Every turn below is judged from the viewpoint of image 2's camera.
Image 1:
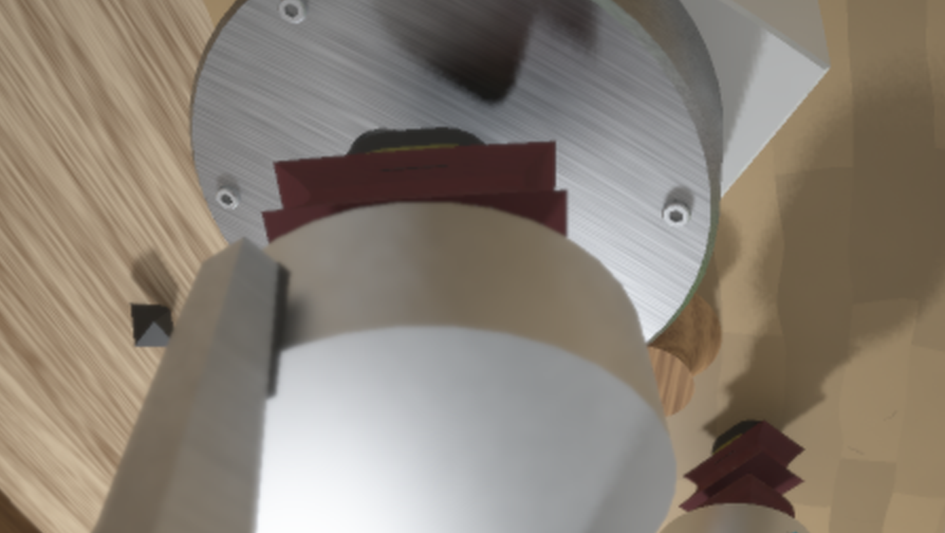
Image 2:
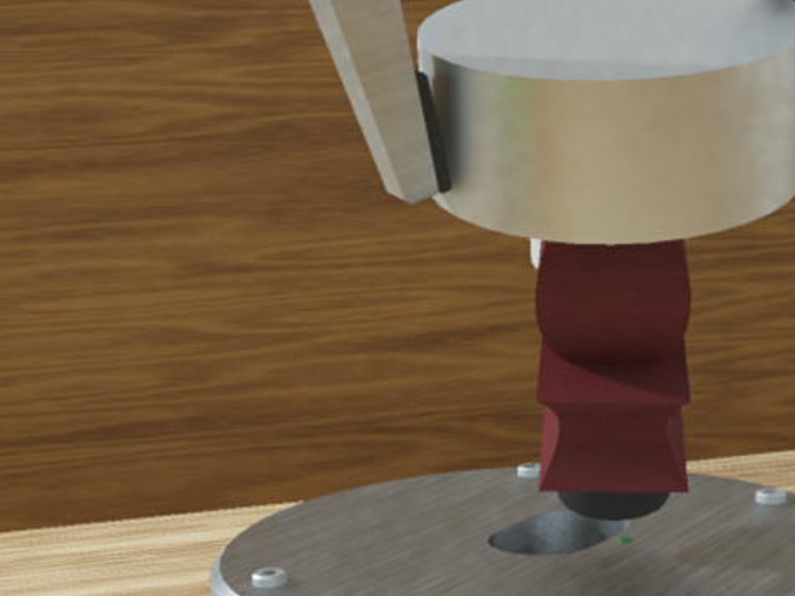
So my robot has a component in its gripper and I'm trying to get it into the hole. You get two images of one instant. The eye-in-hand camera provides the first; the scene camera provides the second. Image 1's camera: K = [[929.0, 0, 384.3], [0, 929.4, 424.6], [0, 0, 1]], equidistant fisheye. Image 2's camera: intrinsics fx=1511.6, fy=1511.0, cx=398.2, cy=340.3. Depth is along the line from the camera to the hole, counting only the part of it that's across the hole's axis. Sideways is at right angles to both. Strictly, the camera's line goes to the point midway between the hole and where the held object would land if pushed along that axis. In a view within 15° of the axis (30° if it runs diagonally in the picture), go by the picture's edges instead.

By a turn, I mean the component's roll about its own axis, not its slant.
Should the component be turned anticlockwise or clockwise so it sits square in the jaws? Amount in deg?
31 degrees anticlockwise
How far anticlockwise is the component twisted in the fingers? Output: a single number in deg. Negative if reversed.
-31
